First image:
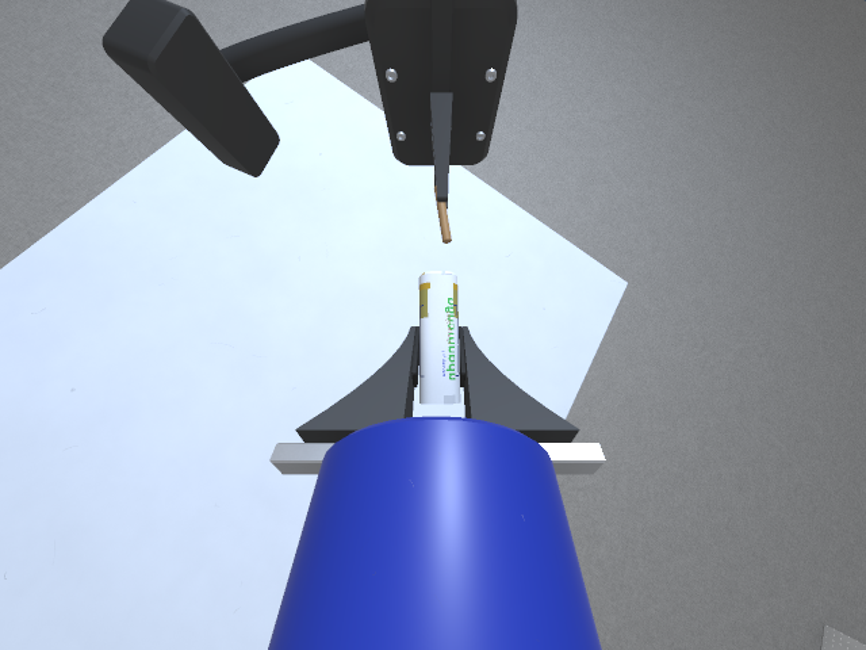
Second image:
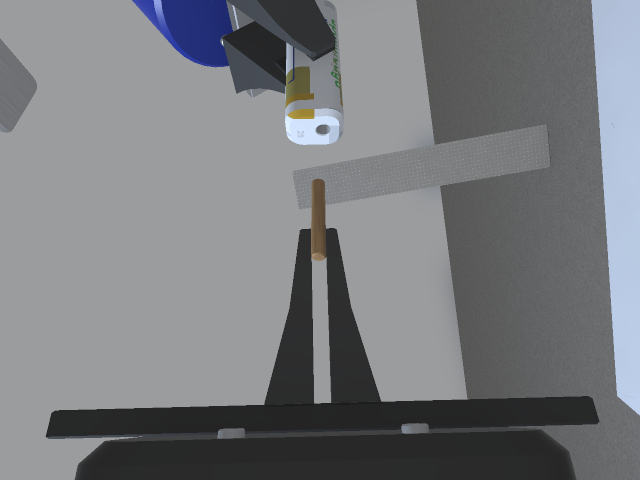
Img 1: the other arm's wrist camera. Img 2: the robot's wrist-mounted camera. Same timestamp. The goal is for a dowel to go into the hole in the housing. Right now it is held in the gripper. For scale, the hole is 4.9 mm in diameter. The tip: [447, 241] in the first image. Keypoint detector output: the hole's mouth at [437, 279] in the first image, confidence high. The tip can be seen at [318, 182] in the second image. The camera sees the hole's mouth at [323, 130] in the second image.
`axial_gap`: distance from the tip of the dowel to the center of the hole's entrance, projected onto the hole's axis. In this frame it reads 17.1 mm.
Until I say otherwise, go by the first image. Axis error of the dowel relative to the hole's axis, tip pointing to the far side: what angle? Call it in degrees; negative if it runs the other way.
+1

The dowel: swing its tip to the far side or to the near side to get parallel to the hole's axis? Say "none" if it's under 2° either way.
none

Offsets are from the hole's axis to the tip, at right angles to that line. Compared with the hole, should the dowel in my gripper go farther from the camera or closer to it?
It should go farther from the camera.

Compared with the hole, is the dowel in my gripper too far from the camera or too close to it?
It's too close to the camera.

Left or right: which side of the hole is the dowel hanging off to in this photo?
right

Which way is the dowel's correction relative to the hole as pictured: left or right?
Left

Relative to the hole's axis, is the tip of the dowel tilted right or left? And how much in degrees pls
8° right

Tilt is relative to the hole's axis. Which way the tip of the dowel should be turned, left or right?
It should be turned to the left.
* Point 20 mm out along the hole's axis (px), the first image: [437, 238]
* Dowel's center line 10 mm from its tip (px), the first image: [444, 221]
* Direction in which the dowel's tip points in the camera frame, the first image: [0.15, 0.98, -0.15]
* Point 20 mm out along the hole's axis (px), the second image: [325, 181]
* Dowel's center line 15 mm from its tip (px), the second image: [318, 220]
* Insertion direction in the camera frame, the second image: [-0.02, -0.91, 0.42]
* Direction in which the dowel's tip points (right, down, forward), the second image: [-0.01, -0.84, 0.54]
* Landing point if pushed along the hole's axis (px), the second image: [317, 139]
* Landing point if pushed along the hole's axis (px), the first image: [447, 277]
